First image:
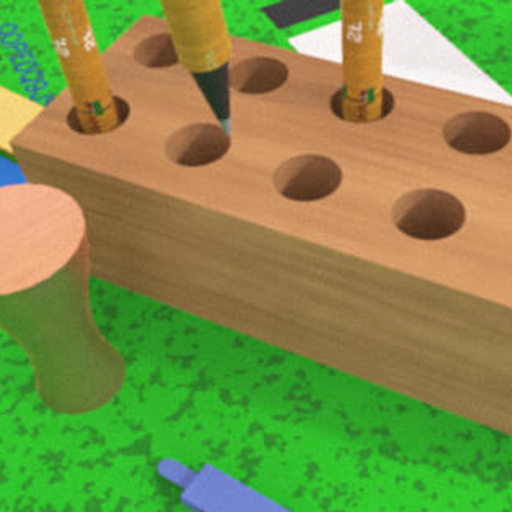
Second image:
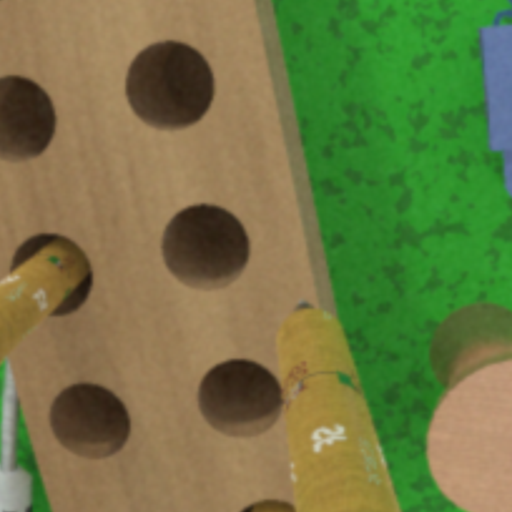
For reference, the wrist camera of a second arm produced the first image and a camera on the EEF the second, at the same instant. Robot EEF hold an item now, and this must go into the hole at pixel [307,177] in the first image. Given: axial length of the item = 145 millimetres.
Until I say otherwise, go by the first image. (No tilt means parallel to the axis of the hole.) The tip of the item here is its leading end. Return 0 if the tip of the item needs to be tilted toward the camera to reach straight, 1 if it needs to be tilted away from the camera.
0
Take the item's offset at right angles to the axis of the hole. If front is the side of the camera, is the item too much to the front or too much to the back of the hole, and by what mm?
Too much to the front, 12 mm.
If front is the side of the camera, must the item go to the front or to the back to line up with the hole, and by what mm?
To the back, 12 mm.
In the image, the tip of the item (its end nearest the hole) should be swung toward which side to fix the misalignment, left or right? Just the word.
left
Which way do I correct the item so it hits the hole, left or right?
right
